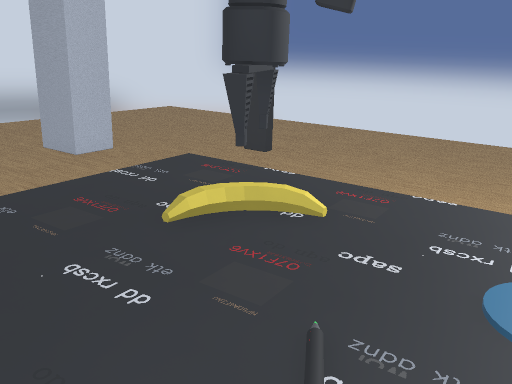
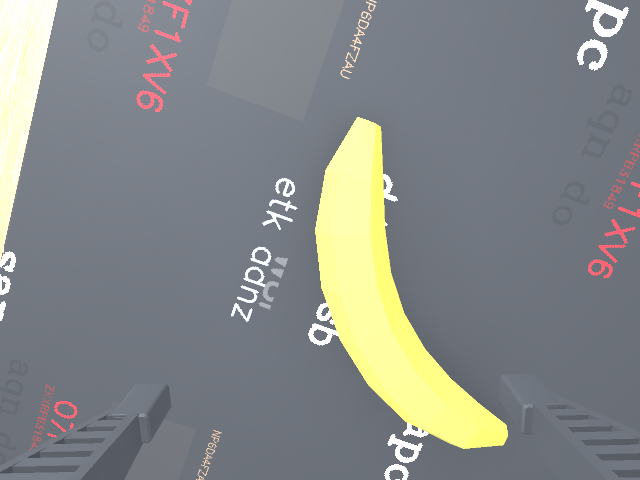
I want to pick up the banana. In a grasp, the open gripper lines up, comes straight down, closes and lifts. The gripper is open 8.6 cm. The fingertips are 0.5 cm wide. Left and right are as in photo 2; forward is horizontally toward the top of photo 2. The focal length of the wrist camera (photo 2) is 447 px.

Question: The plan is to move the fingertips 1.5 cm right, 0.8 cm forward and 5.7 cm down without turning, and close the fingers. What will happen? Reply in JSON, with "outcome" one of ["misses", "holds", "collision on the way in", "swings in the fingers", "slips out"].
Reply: {"outcome": "holds"}

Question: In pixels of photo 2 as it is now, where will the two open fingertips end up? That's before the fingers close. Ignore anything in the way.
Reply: (259, 295) and (485, 288)

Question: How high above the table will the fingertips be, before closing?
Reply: 0.8 cm
